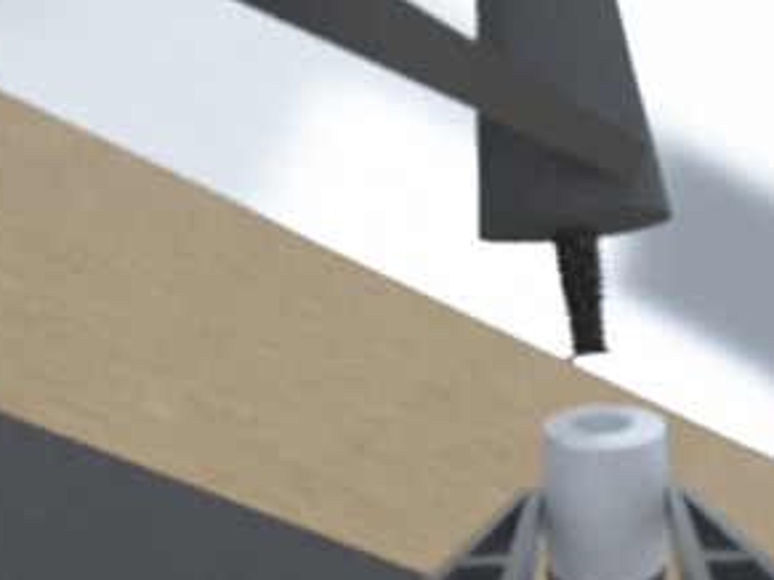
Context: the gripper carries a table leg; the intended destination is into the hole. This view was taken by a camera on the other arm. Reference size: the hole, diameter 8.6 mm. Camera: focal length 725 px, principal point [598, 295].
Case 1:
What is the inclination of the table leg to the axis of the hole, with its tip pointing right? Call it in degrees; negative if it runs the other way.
6
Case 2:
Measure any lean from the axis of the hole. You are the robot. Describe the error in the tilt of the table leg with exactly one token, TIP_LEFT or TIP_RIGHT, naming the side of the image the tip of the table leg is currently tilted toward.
TIP_RIGHT
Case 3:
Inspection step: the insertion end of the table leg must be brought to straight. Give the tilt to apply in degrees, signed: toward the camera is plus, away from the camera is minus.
-13°
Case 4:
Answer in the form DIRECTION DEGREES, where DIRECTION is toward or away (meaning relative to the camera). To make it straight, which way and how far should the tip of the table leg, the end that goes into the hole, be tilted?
away 13
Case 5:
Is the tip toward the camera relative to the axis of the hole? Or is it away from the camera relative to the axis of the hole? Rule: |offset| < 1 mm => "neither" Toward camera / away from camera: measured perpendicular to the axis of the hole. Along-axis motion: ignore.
away
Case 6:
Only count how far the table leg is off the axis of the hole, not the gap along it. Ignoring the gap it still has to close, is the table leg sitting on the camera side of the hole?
No
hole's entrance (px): [602, 423]
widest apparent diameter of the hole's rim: 61 px
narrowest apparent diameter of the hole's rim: 21 px
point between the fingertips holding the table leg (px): [606, 151]
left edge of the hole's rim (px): [572, 424]
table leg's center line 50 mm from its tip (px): [548, 22]
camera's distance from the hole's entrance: 10.3 cm
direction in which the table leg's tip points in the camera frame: [0.12, 0.99, -0.06]
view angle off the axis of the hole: 70 degrees
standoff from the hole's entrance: 8.1 mm
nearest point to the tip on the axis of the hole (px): [601, 366]
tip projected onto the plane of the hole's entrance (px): [591, 411]
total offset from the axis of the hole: 5.6 mm
